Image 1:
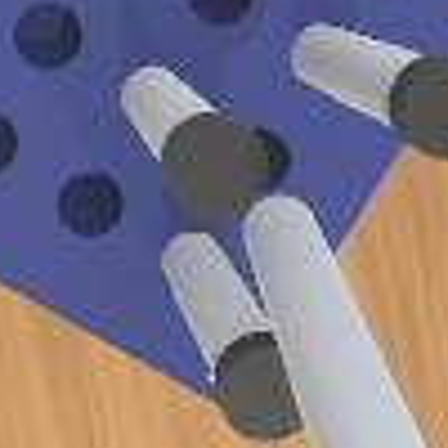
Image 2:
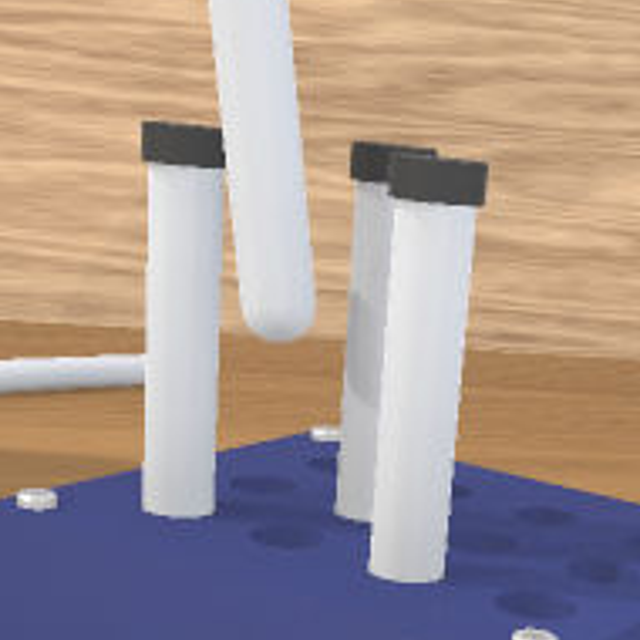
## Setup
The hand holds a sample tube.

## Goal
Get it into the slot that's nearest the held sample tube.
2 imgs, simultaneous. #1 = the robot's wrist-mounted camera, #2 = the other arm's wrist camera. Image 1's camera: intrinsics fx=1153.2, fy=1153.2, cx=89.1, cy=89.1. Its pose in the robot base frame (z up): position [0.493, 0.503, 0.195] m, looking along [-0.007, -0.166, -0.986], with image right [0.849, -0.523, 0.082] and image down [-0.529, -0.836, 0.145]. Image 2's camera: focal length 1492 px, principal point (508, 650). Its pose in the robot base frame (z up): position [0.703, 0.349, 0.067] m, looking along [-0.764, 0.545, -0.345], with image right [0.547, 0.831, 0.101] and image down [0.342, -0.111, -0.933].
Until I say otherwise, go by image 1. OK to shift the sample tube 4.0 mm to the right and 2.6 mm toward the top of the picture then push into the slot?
Not yet. Swing the sample tube's rear end 4.0° to the right and 9.0° toward the top of the picture, pivoting on its leading end. Then make that move, and slide it straight in.
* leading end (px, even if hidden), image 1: (274, 217)
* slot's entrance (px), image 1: (258, 161)
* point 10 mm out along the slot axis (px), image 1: (271, 173)
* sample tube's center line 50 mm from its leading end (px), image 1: (350, 405)
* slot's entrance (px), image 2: (287, 536)
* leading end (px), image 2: (282, 341)
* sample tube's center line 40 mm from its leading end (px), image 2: (252, 45)
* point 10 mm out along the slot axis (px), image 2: (291, 471)
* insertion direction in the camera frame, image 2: [-0.10, 0.93, 0.34]
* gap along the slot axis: 28.1 mm
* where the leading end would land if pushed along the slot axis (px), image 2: (273, 528)
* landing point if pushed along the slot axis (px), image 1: (235, 176)

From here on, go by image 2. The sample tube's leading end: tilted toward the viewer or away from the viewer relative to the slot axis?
toward

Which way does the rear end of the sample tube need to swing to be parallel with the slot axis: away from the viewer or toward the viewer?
toward
